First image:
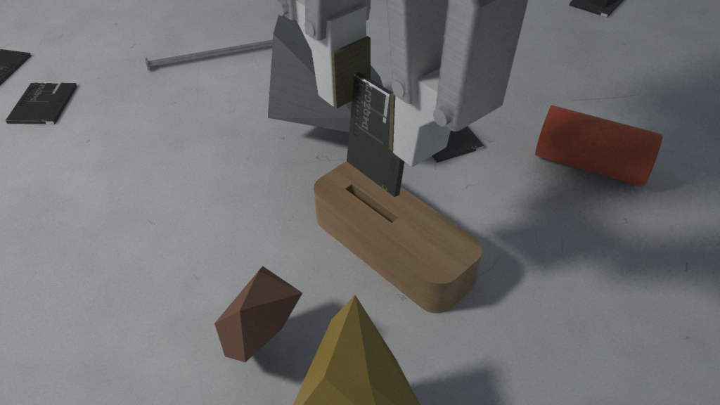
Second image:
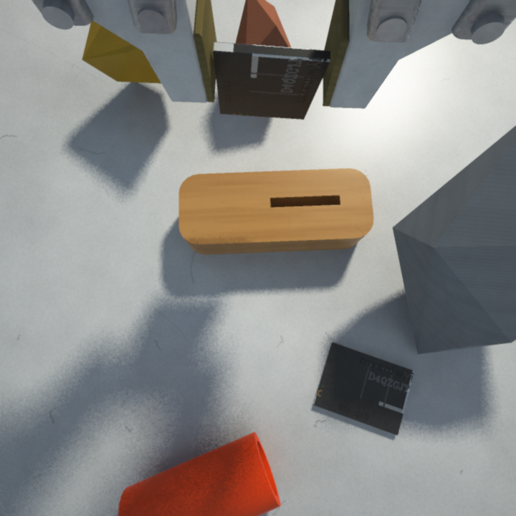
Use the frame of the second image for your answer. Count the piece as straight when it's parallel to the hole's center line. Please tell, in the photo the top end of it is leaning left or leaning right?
right
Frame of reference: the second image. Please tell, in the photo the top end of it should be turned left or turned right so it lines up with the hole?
left
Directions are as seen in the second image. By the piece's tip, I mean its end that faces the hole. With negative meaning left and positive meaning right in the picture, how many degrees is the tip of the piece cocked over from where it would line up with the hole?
-5°
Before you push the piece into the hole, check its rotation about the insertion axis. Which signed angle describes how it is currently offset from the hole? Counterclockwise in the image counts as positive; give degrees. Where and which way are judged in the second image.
-5°
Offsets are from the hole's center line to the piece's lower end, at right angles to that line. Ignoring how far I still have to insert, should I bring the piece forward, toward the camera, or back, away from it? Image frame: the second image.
I should bring it forward.
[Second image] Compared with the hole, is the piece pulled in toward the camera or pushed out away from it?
Pushed out
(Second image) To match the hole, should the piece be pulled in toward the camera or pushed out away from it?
Pulled in
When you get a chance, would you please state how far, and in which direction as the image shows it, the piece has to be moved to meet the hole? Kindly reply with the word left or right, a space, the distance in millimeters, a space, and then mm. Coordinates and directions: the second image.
right 18 mm
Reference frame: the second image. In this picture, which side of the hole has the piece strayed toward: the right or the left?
It has strayed toward the left.
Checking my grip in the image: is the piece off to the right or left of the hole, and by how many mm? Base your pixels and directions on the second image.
Left, 18 mm
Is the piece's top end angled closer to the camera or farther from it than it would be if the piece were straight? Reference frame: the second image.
It's angled closer to the camera.
